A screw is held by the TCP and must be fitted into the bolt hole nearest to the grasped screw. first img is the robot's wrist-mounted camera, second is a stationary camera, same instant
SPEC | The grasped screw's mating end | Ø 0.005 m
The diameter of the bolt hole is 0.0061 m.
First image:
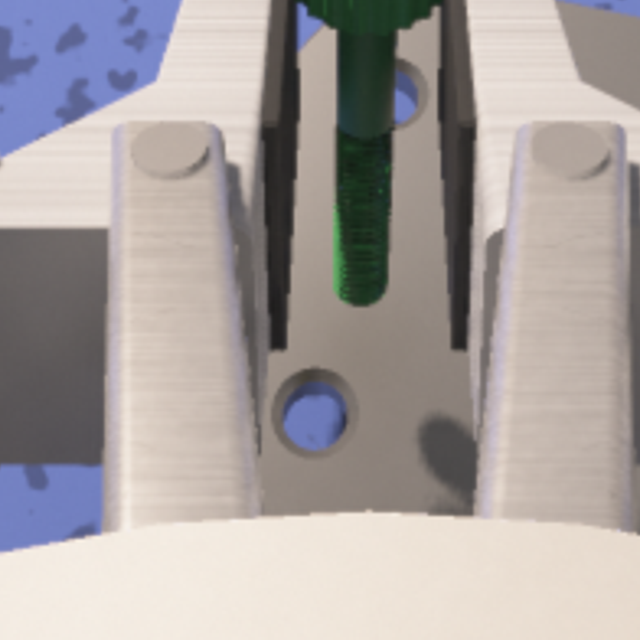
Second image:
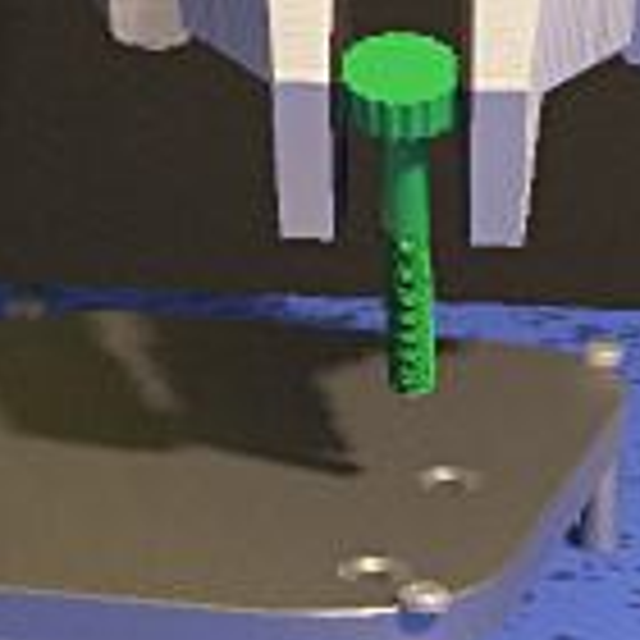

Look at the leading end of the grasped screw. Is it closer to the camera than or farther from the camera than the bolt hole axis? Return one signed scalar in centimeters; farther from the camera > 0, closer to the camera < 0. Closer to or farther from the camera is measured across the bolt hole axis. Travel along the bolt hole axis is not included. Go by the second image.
-0.79
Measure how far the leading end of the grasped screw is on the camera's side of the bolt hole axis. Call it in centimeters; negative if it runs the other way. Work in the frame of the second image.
0.79
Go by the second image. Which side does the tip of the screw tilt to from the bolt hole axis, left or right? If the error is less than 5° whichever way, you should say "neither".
neither
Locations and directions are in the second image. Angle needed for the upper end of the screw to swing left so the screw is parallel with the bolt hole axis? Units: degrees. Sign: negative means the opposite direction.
-1
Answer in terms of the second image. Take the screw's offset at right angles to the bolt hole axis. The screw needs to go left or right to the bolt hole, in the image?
Right
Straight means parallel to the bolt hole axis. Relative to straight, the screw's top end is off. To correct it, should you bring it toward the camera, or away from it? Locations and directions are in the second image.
away
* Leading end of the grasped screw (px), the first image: [360, 286]
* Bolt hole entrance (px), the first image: [315, 412]
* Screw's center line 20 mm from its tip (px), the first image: [364, 122]
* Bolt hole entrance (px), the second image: [451, 479]
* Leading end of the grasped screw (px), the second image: [411, 381]
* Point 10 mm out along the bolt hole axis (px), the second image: [451, 390]
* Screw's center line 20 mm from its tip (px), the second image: [406, 226]
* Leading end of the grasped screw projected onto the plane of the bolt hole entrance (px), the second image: [412, 500]
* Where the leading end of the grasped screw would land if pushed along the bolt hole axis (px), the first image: [359, 326]
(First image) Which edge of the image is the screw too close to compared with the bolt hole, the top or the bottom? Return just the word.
top
